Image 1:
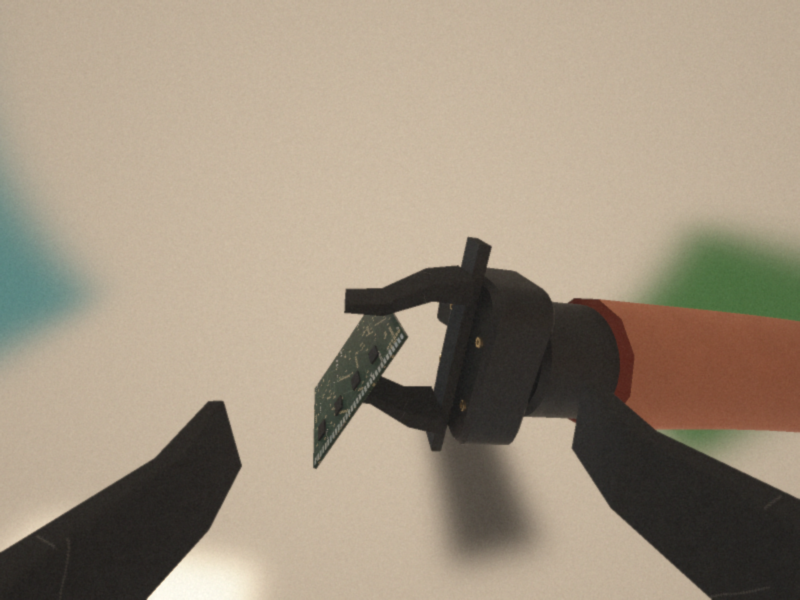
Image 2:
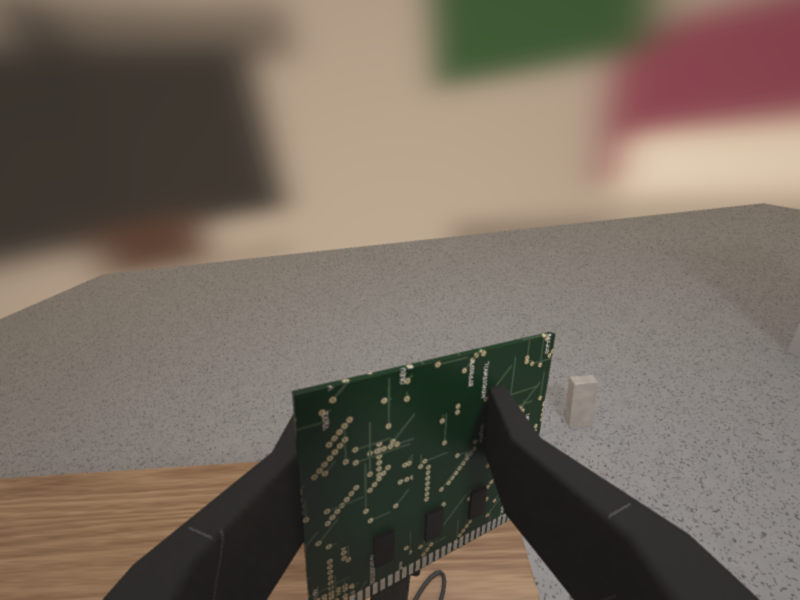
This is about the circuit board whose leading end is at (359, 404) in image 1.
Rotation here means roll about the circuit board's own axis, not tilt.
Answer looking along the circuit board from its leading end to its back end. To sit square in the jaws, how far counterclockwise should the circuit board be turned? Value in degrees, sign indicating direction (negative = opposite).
+27

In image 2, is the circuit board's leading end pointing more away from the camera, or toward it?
away

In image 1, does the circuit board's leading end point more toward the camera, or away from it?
toward
